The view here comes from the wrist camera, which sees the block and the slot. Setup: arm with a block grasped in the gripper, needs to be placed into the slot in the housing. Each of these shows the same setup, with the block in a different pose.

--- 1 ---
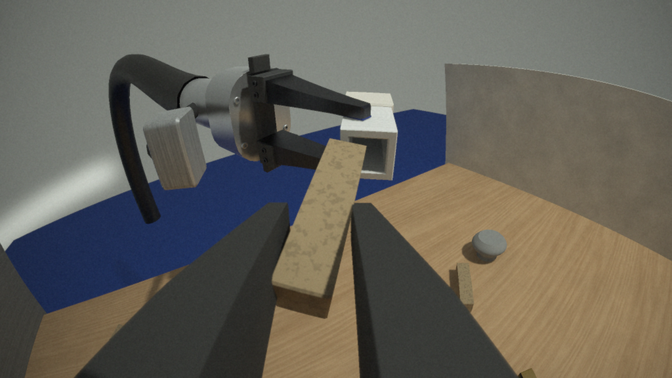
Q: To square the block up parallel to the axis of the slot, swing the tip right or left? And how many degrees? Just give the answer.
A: left, 6 deg

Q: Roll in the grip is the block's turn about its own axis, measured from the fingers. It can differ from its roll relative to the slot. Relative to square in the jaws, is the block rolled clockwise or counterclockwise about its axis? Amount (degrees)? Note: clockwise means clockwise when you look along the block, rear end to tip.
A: clockwise, 6 deg

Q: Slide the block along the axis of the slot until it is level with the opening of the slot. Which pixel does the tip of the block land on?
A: (346, 154)

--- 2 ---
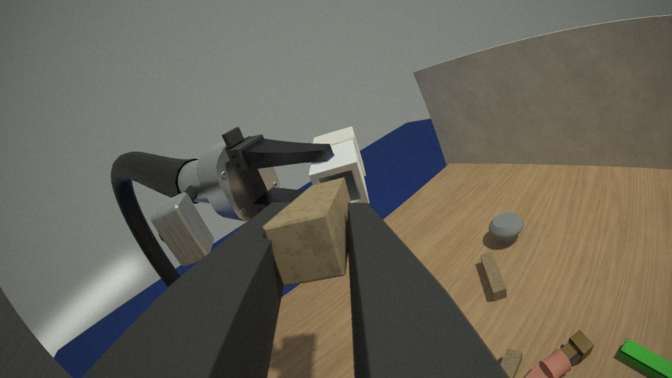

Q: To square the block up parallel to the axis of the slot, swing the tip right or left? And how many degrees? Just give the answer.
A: left, 5 deg

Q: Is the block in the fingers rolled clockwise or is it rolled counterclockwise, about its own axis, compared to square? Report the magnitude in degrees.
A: counterclockwise, 15 deg

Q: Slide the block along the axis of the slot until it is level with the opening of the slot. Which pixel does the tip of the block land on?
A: (332, 188)

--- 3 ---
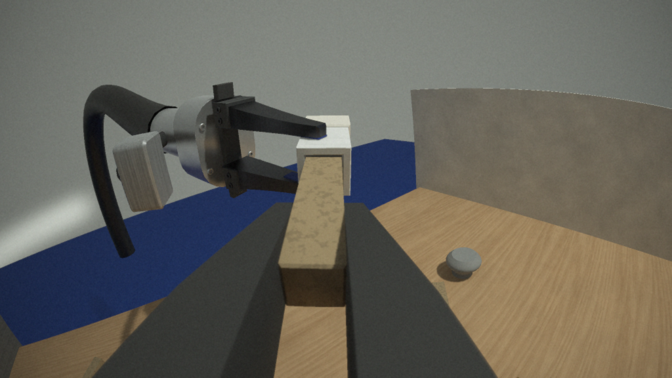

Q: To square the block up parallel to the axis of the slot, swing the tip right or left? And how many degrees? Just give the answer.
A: 0 deg

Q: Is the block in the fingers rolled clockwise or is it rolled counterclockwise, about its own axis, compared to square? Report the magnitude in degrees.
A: 0 deg

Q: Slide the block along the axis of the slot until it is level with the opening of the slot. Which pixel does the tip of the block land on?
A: (324, 172)
